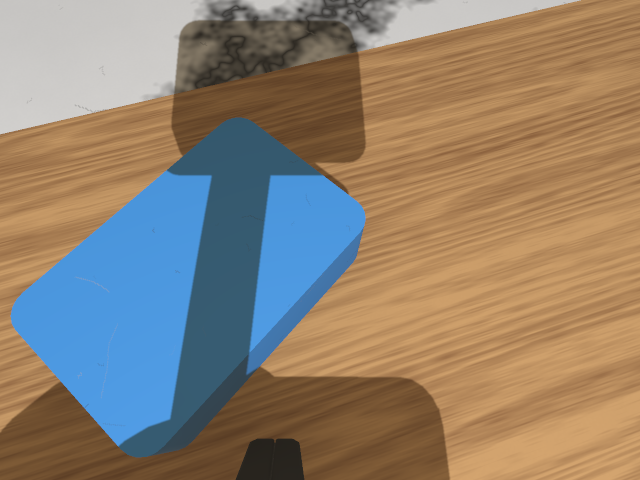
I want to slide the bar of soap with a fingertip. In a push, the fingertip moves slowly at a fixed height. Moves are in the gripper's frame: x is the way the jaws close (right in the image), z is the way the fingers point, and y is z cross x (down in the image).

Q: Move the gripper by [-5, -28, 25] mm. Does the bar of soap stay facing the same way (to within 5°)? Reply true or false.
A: false
